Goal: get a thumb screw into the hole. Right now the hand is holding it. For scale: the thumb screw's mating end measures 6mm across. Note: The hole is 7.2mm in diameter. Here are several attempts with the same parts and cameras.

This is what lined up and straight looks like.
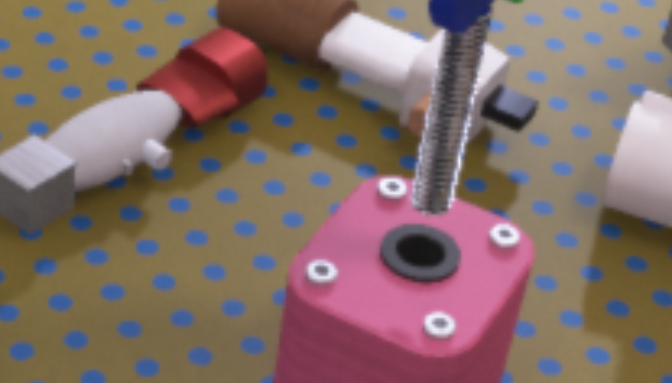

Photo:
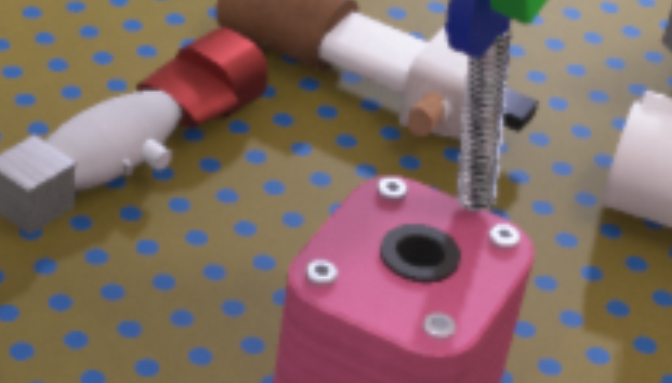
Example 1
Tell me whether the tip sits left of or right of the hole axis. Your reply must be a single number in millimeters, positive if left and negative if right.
-6.5
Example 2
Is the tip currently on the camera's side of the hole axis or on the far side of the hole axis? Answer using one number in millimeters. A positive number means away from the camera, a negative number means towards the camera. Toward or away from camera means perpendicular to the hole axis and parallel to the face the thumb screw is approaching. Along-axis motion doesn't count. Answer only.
13.8
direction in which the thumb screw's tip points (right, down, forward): [0.04, 0.69, 0.73]
